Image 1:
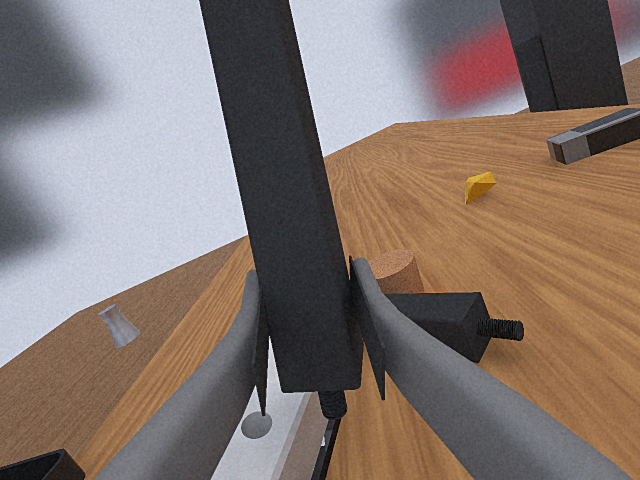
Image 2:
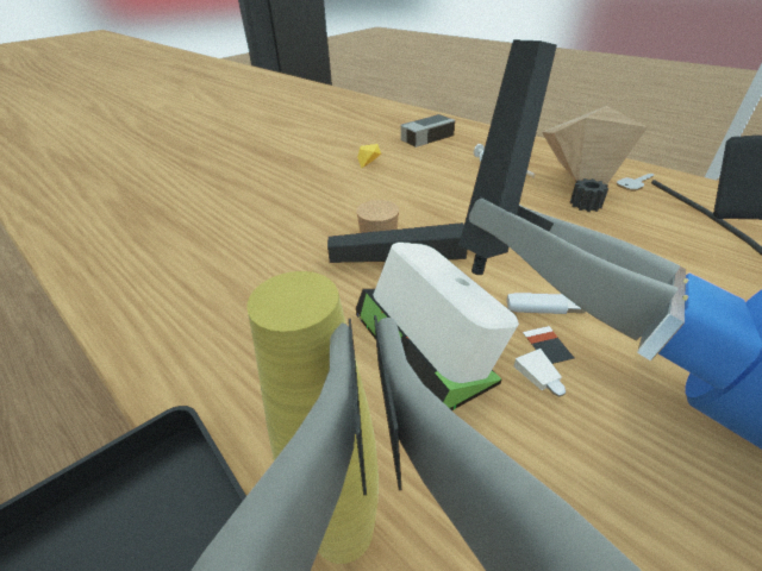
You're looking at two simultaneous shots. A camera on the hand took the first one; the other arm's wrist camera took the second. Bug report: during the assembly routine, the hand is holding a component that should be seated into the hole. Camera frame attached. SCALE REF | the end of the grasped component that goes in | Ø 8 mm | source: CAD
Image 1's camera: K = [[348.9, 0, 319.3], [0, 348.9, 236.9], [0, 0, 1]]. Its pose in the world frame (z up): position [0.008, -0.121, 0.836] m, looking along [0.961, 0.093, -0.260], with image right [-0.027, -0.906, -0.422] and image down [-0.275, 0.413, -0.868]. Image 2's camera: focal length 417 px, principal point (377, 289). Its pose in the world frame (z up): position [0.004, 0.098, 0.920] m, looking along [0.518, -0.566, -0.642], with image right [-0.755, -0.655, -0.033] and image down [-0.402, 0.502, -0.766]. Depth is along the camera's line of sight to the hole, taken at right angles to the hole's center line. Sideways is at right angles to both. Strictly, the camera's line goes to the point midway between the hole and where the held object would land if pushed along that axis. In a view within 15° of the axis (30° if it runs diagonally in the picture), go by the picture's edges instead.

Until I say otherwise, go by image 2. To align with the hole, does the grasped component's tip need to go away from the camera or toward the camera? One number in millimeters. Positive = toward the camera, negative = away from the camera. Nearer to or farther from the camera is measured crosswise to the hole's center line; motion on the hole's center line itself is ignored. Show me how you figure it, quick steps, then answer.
Image 2: leading end at (477, 272), hole at (462, 281)
Image 1: leading end at (335, 410), hole at (256, 424)
Let g be the gap along the axis, d the offset away from image 2's camera, and s the offset to the right in image 2
s ≈ 5.4 mm
In image 2 it looks 9.0 mm out along the axis: 0.94 g + 0.35 d = 9.0
In image 1 it looks 23.5 mm across the axis (right is positive): 1.0 d + 0.07 s = 23.5
Solving: g = 1.0 mm, d = 23.1 mm
Answer: +23.1
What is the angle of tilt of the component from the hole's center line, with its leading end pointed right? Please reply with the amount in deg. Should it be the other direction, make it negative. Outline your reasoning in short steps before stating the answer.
Leading end at (477, 272)
50 mm back along its center line: (497, 193)
If it were straight, that would be at (515, 197)
The difference has a component of 17.7 px left
At about 1.8 px/mm, that's 17.7 / 1.8 = 9.8 mm
Its rear end leans asin(9.8 / 50) = 11° that way, so its leading end points right
Answer: +11
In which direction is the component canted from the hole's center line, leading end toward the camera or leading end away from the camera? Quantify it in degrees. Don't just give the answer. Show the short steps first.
If it were straight, the component would be seen about 71° from end-on
It's seen about 67° from end-on
Its rear end leans 71 - 67 = 4° toward the camera, so its leading end points away from the camera
Answer: away, 4°
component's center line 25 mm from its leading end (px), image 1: (319, 339)
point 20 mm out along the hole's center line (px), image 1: (248, 373)
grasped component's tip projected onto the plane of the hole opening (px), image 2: (476, 273)
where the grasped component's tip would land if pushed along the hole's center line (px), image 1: (335, 413)
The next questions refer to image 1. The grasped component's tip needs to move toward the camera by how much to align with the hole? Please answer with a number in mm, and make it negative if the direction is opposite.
0.0
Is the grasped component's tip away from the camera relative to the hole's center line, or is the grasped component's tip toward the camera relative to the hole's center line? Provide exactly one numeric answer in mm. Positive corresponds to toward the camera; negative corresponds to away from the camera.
0.0
